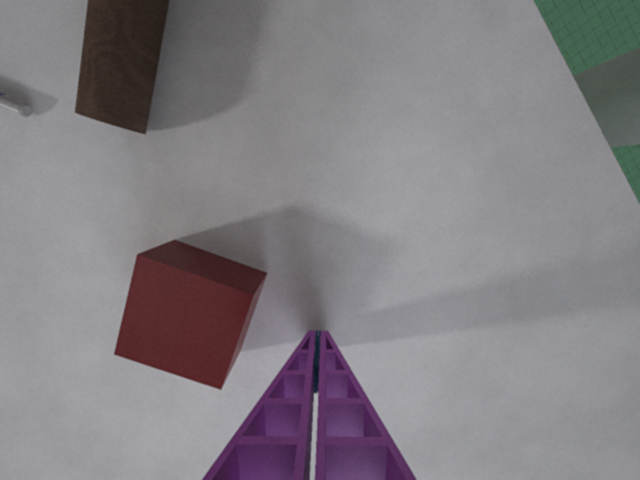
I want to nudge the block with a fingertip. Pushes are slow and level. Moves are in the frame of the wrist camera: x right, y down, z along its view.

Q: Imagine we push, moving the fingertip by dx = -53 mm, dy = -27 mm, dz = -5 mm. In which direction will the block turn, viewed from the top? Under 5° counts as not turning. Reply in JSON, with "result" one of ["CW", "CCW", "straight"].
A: {"result": "CCW"}

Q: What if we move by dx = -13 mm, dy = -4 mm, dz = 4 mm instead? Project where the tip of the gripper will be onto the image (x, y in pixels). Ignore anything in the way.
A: [298, 334]
